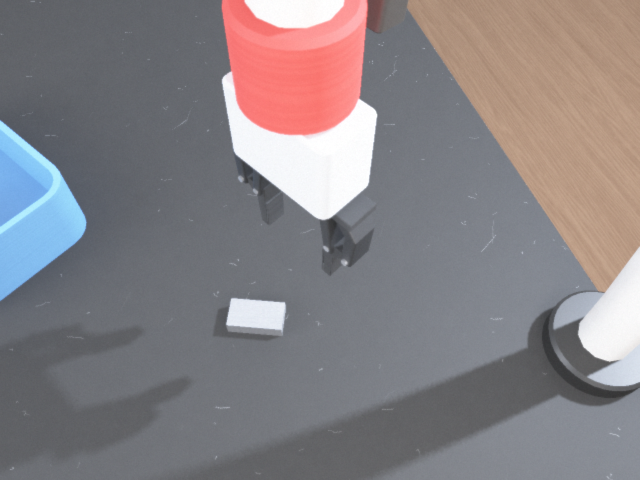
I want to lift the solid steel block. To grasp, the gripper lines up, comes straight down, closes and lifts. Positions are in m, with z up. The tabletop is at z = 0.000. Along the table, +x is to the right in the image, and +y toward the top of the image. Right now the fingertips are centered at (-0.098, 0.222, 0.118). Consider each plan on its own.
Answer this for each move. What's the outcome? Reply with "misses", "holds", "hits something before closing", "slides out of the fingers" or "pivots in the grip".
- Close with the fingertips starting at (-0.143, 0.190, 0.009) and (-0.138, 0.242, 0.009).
holds
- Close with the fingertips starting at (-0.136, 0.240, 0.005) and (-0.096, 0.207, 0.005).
slides out of the fingers
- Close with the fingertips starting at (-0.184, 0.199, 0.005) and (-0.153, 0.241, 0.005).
slides out of the fingers
